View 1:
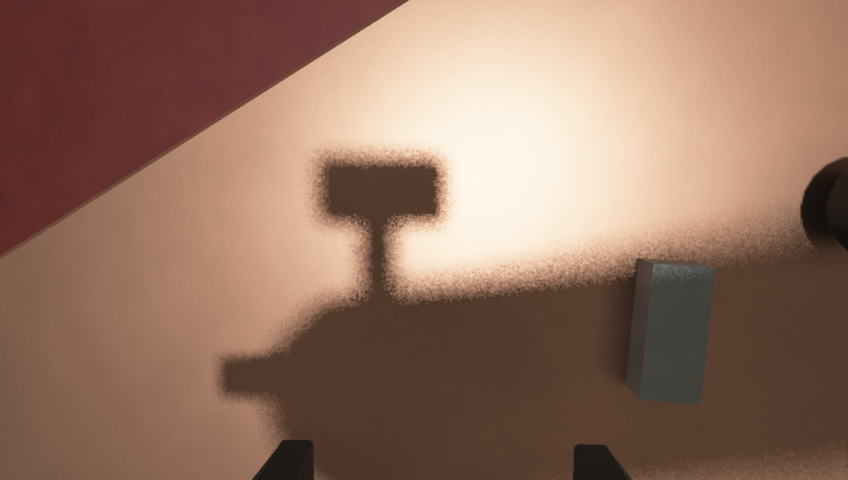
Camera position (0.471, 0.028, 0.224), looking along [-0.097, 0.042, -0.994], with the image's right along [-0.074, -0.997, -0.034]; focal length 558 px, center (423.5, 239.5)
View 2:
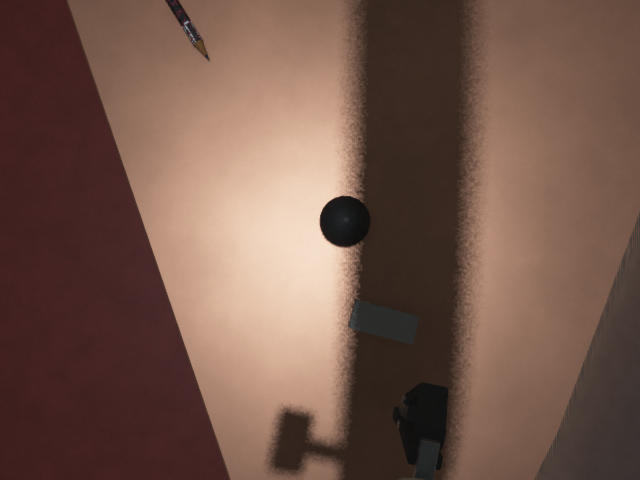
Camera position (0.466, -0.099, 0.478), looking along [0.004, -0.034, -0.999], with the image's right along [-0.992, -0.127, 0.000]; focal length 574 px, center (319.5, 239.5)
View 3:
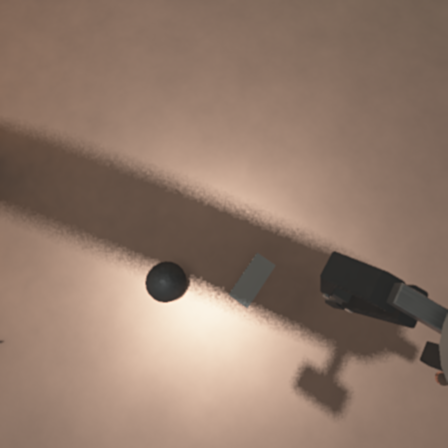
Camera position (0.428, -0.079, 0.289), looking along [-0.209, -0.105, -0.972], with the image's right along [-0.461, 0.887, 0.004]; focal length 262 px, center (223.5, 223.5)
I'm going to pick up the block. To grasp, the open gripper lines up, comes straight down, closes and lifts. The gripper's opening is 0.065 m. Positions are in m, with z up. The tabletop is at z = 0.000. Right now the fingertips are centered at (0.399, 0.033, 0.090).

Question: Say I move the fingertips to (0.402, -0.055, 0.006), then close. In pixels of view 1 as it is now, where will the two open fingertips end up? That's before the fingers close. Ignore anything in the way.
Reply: (581, 343) and (749, 345)

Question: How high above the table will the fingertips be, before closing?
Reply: 0.006 m

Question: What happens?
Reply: It's held firmly, and lifts cleanly.

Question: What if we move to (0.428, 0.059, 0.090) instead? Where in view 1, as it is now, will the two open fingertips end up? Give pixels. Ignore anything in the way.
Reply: (201, 365) and (461, 368)

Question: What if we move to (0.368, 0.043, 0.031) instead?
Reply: (330, 470) and (510, 473)

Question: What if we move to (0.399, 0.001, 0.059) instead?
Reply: (439, 411) and (655, 414)

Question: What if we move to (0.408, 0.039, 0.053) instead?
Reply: (318, 383) and (525, 386)
